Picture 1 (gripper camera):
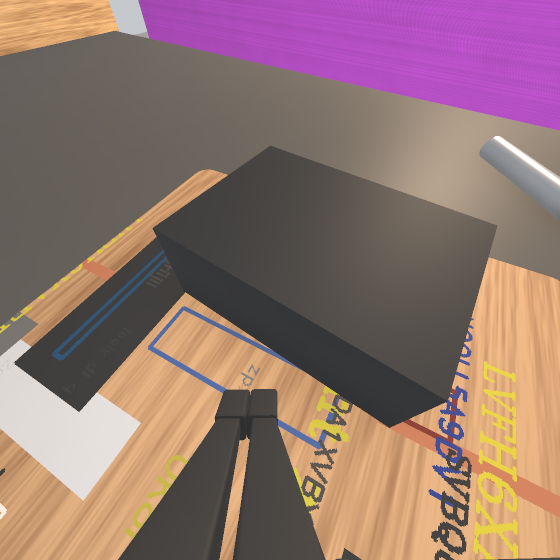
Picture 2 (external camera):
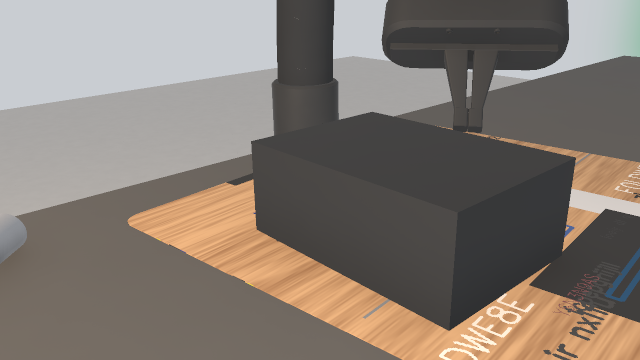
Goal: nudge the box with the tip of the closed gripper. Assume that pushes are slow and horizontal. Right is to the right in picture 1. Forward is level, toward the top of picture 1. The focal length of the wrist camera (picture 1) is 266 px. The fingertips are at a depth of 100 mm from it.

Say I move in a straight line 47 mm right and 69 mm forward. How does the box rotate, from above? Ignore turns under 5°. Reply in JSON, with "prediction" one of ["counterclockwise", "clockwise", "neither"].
{"prediction": "counterclockwise"}

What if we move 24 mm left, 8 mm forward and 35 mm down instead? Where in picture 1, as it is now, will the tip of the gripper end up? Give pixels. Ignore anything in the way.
[210, 399]

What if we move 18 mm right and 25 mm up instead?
[304, 380]

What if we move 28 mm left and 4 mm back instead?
[172, 412]
